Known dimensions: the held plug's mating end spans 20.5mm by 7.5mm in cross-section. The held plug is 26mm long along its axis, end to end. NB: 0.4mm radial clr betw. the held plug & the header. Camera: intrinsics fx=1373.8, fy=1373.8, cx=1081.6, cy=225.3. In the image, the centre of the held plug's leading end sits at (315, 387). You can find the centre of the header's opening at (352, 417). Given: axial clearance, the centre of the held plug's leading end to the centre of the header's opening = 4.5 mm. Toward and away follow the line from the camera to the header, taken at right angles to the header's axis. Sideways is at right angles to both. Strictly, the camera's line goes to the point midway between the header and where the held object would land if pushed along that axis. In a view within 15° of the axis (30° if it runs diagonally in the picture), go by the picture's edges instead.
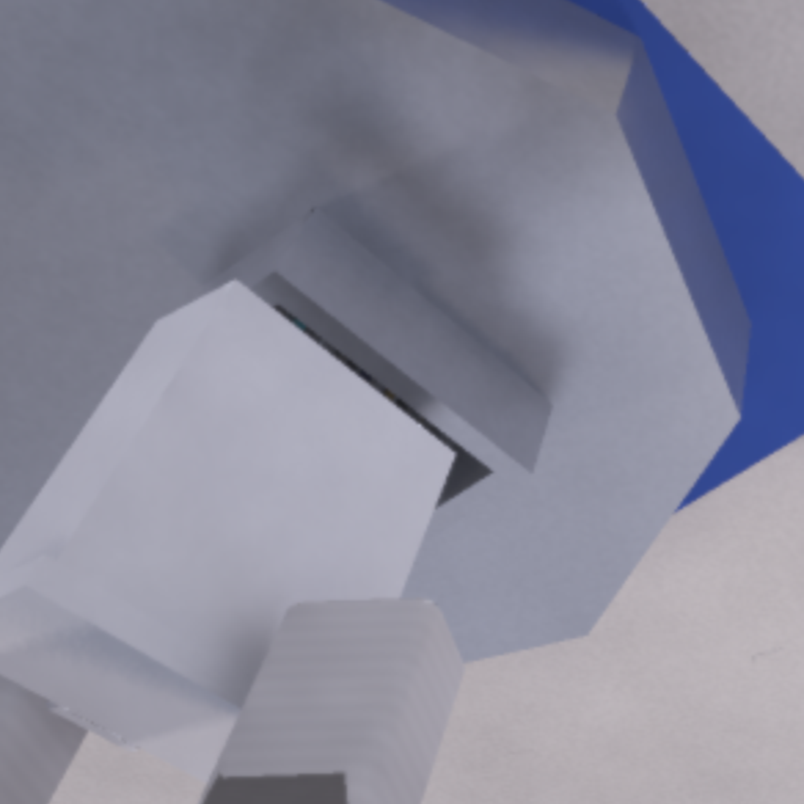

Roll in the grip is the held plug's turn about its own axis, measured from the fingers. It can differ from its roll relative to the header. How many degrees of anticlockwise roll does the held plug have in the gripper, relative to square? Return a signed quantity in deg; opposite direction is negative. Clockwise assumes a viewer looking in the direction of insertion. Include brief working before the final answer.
Across its leading end, its midline runs from (197, 297) to (419, 468)
Square in the fingers, that would run from (267, 281) to (356, 481)
So it's rolled about 30° anticlockwise
Answer: 30
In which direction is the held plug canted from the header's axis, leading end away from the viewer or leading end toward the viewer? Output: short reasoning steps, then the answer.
If it were straight, the held plug would be seen about 43° from end-on
It's seen about 50° from end-on
Its tail end leans 50 - 43 = 7° away from the viewer, so its leading end points toward the viewer
Answer: toward
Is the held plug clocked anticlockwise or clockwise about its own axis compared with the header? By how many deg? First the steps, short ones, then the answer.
Across its leading end, its midline runs from (197, 297) to (419, 468)
Matched to the header, that would run from (190, 301) to (426, 464)
So it's rolled about 4° clockwise
Answer: clockwise, 4 degrees
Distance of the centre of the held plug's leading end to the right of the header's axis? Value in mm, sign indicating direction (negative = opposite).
-3.3
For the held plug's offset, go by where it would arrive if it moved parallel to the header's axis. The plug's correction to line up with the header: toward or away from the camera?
Away
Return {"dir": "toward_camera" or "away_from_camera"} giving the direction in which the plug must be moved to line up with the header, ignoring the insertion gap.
{"dir": "away_from_camera"}
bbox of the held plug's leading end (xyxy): [158, 276, 456, 485]
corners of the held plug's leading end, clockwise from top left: (158, 318), (237, 276), (456, 450), (382, 485)
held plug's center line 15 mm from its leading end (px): (228, 554)
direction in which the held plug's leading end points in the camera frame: [-0.06, -0.62, 0.78]
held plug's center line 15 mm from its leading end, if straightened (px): (236, 535)
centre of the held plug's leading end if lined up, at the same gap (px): (334, 456)
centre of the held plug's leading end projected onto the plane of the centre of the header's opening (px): (334, 350)
